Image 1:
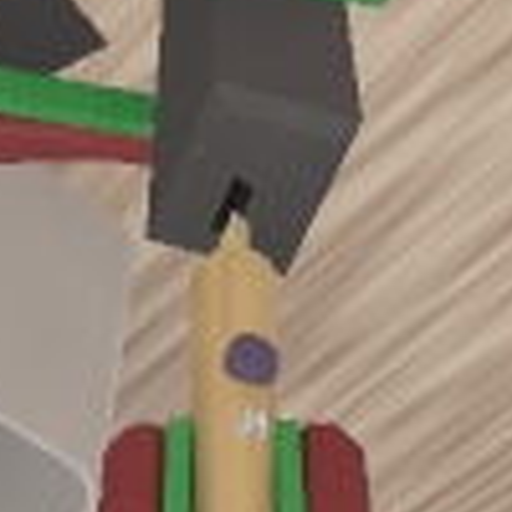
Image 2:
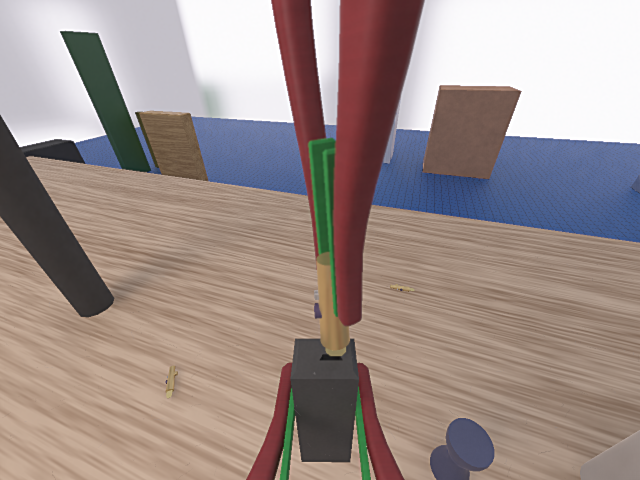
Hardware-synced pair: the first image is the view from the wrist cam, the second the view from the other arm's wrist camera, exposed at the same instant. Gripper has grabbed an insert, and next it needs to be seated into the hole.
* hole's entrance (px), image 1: (232, 207)
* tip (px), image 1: (231, 225)
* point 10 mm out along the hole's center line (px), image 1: (233, 305)
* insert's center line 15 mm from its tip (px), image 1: (233, 372)
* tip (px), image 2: (336, 354)
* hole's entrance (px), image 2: (331, 357)
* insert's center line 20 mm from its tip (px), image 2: (332, 301)
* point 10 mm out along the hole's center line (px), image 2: (331, 332)
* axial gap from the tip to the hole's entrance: 0 mm
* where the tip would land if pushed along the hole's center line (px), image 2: (336, 356)
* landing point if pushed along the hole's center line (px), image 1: (231, 220)
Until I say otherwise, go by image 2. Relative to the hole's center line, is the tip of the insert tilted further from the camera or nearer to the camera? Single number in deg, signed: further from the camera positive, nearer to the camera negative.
1.2
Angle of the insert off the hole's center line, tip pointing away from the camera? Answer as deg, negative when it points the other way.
1.2
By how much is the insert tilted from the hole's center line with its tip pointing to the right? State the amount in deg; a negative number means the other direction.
3.2
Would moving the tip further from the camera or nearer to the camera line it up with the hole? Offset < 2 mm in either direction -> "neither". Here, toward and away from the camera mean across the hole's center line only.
neither
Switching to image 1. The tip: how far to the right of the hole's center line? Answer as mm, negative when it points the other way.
0
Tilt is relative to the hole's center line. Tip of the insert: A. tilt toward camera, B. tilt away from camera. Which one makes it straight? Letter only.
A
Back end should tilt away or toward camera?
away
